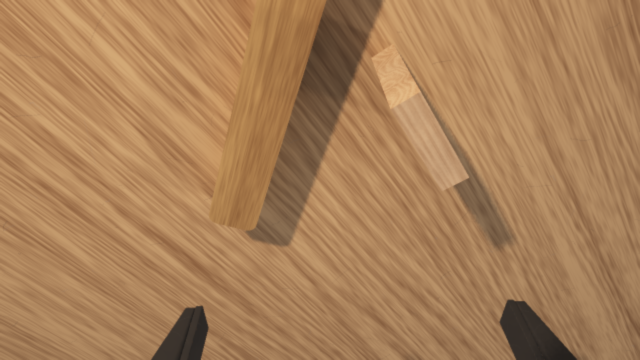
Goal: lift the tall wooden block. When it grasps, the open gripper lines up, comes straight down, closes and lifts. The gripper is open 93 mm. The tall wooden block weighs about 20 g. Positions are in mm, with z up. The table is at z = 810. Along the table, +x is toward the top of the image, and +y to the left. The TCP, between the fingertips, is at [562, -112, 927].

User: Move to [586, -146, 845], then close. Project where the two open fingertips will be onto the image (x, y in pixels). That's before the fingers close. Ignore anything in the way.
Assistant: [314, 129] and [521, 124]

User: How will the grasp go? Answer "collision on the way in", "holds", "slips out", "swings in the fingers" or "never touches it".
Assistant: holds

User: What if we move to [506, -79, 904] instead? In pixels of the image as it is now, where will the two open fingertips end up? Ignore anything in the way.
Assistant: [162, 358] and [375, 353]
